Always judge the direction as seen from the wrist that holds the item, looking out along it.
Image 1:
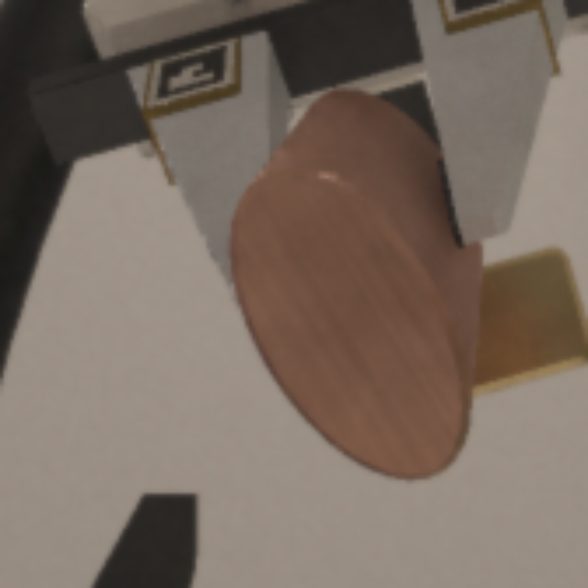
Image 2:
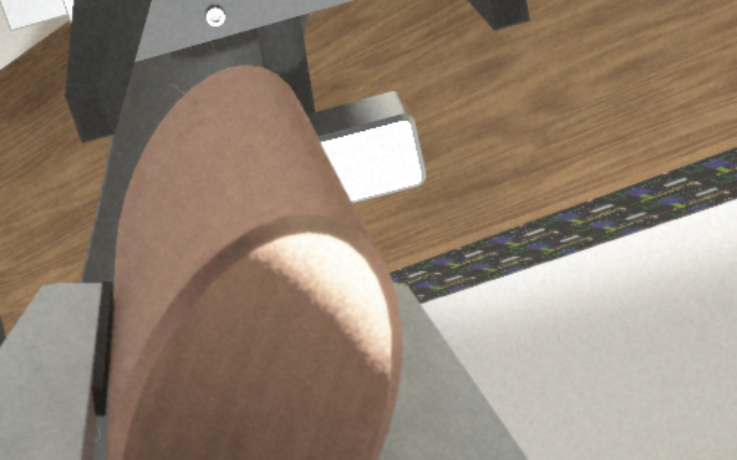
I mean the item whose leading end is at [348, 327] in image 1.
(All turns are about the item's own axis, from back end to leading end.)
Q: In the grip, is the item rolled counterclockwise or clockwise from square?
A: Clockwise
